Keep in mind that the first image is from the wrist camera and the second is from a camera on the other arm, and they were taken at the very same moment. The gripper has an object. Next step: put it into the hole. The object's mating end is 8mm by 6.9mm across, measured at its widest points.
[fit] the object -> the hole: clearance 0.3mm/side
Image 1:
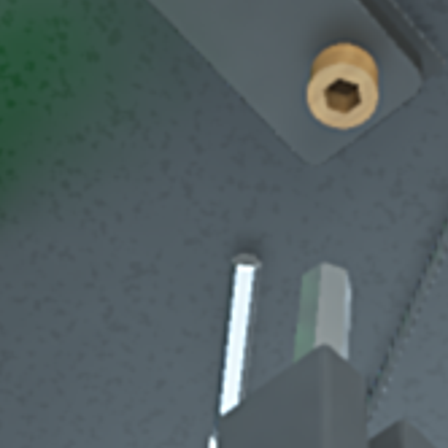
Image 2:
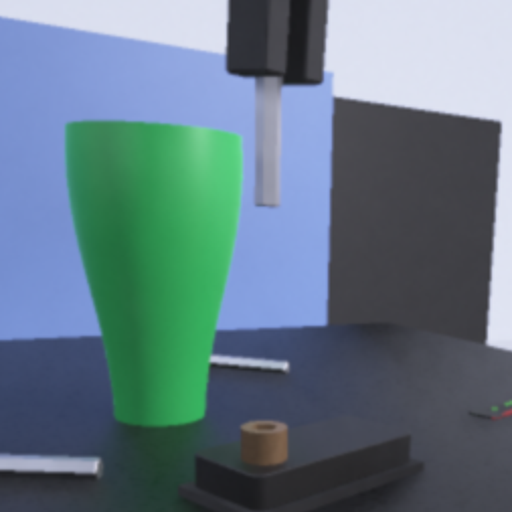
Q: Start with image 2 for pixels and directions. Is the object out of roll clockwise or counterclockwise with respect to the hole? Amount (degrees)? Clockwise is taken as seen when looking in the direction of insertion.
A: 0°
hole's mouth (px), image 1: [342, 96]
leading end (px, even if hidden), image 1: [327, 281]
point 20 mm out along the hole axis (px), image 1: [339, 138]
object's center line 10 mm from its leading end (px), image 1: [324, 318]
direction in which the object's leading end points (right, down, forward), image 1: [0.06, -0.52, 0.85]
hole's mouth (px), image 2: [264, 426]
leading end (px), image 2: [267, 206]
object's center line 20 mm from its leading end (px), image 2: [268, 139]
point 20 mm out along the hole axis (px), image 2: [265, 366]
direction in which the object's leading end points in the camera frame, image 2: [-0.04, 0.98, 0.19]
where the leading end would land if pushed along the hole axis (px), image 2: [264, 426]
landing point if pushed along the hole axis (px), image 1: [341, 95]
